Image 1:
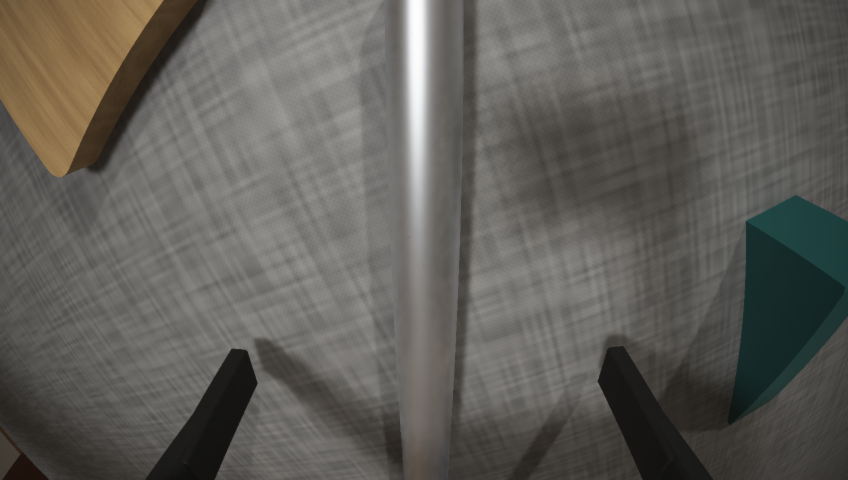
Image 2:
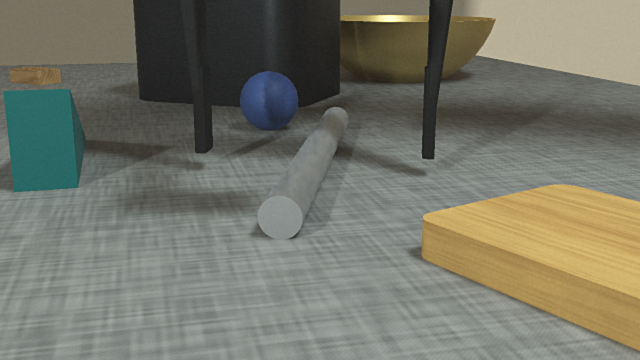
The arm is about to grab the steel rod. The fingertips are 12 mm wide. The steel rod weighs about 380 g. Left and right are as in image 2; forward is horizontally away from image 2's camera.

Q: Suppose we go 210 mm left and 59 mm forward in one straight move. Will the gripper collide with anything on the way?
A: Yes.
